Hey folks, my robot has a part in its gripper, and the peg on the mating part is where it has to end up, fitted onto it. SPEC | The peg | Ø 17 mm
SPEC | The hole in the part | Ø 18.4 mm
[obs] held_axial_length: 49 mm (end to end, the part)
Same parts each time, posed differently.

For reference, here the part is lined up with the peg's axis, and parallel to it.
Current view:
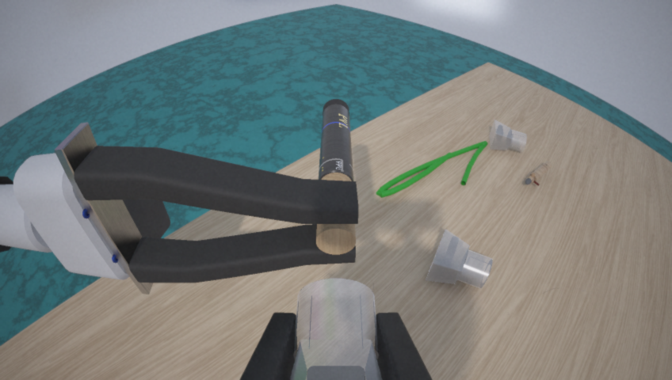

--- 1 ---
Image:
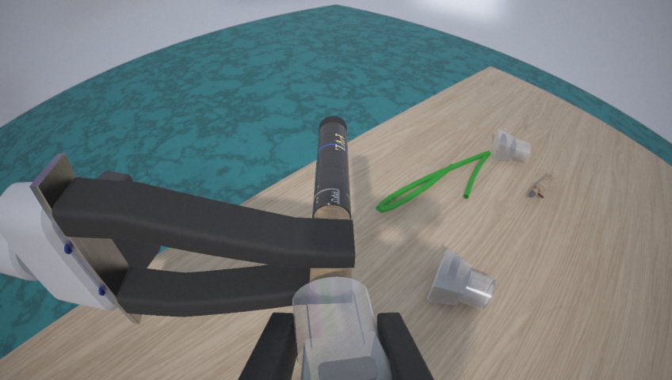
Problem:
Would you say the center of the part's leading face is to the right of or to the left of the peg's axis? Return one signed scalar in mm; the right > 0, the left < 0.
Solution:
-0.1
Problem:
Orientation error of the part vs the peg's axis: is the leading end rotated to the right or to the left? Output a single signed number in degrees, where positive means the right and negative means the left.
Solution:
-8
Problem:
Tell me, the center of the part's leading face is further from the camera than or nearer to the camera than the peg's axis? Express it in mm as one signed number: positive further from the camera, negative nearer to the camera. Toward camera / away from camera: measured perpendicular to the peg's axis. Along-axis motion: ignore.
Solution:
-3.1
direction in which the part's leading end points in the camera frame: [-0.14, -0.60, 0.79]
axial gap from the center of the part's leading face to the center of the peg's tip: 8.2 mm

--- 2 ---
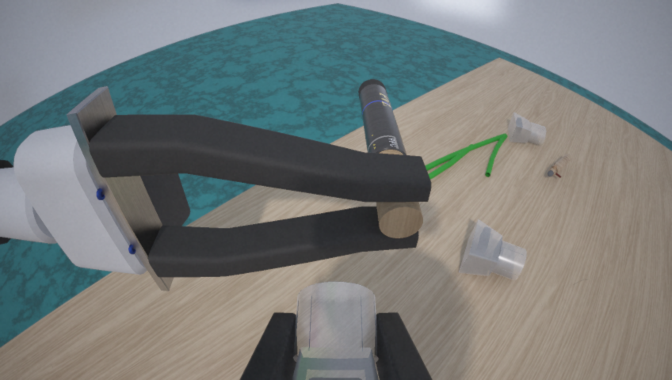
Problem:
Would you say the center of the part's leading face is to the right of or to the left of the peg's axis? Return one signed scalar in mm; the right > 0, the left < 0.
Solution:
-26.6
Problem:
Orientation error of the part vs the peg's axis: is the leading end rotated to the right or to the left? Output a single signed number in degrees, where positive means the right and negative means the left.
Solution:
1
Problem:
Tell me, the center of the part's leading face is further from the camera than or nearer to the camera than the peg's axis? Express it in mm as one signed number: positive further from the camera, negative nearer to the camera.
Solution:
13.4
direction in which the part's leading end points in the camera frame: [0.01, -0.72, 0.70]
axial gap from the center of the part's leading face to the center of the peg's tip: 22.5 mm

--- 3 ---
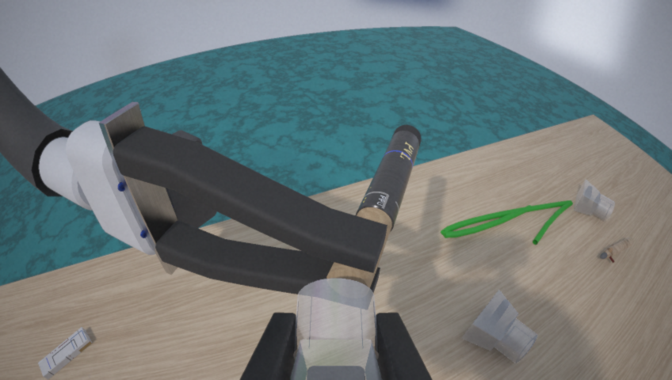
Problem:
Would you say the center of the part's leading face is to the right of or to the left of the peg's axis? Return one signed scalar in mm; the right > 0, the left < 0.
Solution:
-1.8
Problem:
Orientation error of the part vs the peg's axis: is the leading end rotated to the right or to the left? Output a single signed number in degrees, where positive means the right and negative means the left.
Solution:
-20
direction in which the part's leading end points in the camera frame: [0.00, -0.65, 0.76]
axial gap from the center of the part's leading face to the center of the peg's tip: 7.6 mm

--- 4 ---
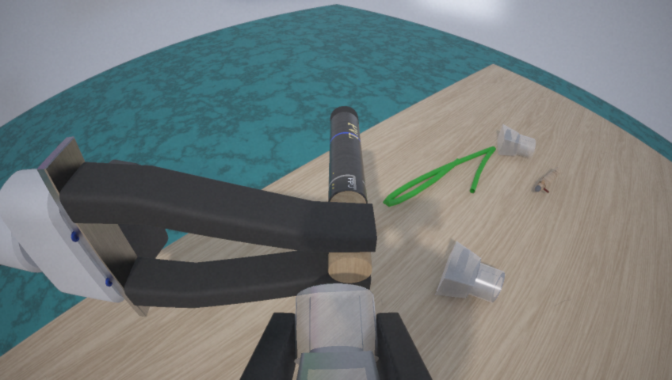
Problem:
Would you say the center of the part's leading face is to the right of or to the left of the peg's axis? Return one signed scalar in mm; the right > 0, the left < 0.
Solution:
-6.0
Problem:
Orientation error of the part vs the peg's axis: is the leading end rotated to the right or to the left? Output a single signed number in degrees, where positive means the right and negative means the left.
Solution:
-1
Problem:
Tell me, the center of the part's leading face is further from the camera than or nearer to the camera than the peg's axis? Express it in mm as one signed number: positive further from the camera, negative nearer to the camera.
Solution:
0.3
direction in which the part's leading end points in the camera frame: [-0.03, -0.76, 0.65]
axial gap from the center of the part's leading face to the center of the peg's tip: 12.4 mm

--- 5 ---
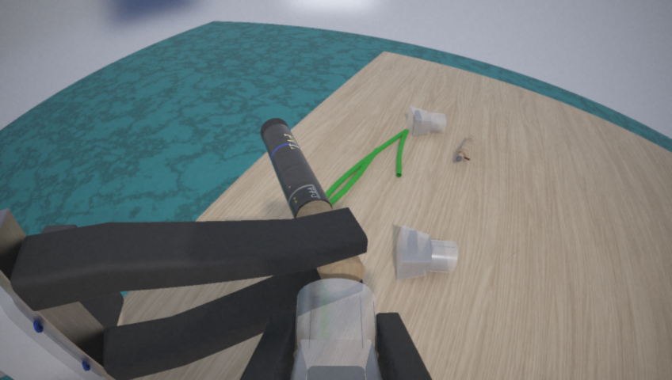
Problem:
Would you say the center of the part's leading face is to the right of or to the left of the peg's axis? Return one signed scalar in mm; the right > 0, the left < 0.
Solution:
-6.5
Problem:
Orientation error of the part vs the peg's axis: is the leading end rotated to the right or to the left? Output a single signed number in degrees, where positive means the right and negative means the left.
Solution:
21
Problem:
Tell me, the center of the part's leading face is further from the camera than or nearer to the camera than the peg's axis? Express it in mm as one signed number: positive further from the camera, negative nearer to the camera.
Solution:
0.2
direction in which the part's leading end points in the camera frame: [0.00, -0.65, 0.76]
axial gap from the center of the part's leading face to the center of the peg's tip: 6.5 mm

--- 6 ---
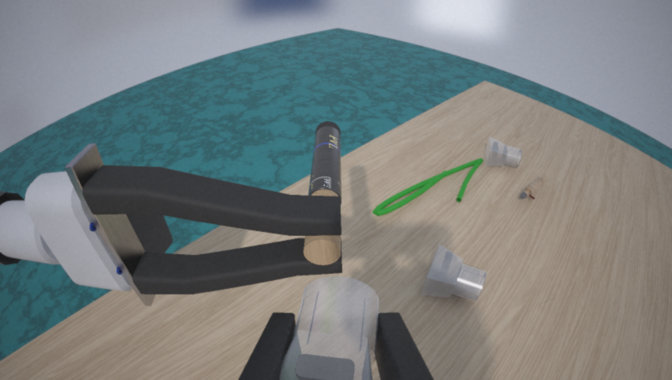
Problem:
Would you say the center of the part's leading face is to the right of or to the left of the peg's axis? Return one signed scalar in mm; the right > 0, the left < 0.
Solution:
8.0
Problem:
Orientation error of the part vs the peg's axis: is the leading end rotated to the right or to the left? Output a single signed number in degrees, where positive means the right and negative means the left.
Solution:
7
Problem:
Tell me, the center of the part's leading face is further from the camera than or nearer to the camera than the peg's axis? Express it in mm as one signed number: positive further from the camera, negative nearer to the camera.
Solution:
-7.9
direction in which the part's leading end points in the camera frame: [0.12, -0.59, 0.80]
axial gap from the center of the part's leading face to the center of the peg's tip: 31.2 mm

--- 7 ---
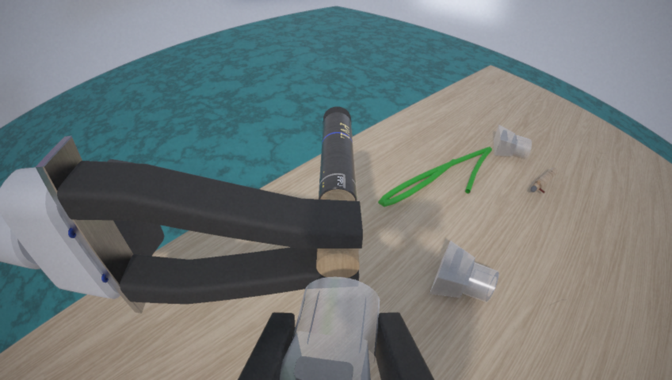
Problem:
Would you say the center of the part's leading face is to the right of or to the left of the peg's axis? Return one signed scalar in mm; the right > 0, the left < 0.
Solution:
1.3
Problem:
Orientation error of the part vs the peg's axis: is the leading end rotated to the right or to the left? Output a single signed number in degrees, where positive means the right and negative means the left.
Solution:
8
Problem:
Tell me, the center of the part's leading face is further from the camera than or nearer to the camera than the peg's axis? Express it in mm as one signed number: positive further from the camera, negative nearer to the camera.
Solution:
2.0
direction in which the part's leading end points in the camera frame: [0.14, -0.60, 0.78]
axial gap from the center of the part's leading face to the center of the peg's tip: 13.7 mm
